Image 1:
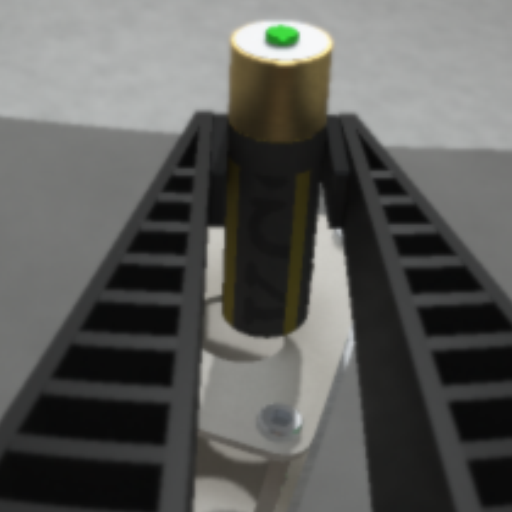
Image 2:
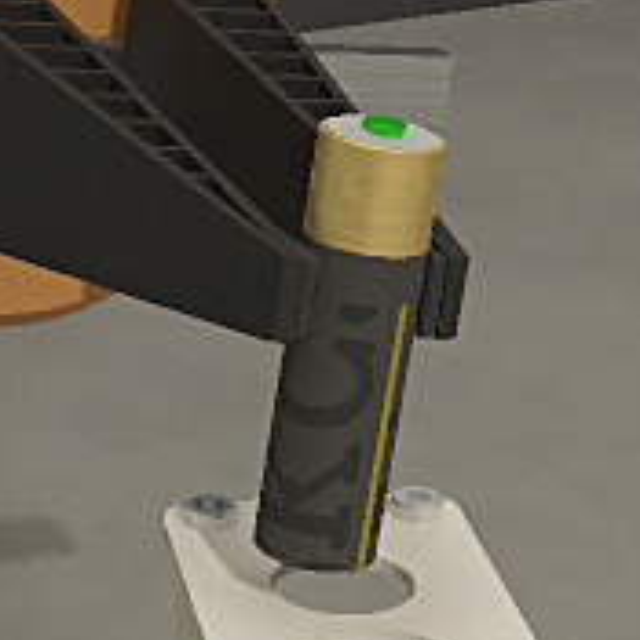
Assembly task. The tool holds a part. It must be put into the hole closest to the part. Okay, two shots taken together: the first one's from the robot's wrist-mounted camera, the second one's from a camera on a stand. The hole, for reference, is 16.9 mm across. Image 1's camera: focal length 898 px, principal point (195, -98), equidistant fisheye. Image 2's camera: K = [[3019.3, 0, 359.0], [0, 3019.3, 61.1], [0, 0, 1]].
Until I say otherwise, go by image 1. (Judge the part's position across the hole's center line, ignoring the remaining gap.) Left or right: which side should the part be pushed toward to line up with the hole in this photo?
left

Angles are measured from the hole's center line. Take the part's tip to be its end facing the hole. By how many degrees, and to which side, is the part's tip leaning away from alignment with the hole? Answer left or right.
7.0 degrees, right
